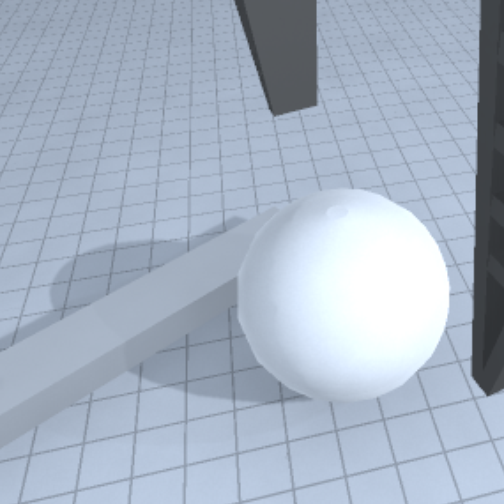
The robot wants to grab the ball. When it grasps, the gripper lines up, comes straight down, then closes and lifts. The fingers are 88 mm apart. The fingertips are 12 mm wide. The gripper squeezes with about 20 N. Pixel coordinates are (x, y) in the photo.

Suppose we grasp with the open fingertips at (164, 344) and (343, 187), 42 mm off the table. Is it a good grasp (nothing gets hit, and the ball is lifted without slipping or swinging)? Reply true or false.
false
